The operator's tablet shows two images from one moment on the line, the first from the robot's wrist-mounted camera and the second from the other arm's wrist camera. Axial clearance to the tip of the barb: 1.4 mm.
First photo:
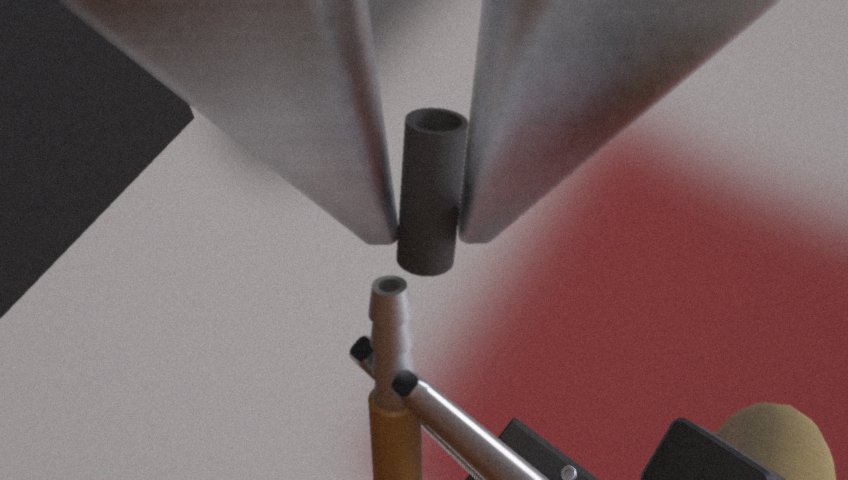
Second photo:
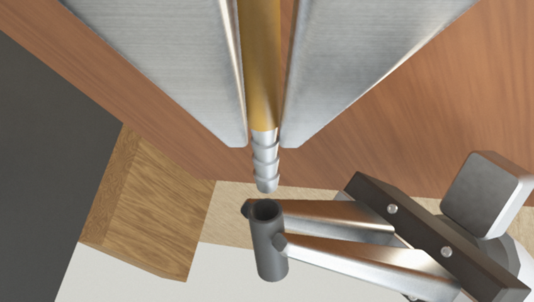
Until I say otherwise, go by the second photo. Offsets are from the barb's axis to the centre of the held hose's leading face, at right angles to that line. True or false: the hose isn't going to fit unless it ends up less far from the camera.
False

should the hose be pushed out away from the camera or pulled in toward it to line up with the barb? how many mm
pushed out away from the camera, 9 mm

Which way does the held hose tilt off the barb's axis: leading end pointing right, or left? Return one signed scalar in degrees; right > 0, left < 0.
-3

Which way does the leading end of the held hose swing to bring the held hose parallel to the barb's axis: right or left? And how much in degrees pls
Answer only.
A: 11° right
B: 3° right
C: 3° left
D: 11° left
B

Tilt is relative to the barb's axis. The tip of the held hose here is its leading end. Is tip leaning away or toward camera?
away

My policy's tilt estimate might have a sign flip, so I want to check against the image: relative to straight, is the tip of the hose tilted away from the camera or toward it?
The tip is tilted away from the camera.
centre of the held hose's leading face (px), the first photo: (425, 261)
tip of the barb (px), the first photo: (389, 285)
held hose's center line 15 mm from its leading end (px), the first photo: (430, 193)
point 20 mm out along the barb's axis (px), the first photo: (385, 192)
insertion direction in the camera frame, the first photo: [0.02, 0.86, 0.52]
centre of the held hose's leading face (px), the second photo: (264, 210)
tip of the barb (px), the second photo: (267, 186)
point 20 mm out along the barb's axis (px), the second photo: (269, 224)
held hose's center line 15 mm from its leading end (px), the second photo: (269, 241)
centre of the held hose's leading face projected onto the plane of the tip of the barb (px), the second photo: (264, 207)
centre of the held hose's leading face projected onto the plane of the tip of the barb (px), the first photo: (425, 266)

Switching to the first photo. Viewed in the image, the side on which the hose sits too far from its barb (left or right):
Right

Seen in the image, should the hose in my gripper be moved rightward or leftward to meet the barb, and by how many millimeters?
Leftward, 7 mm
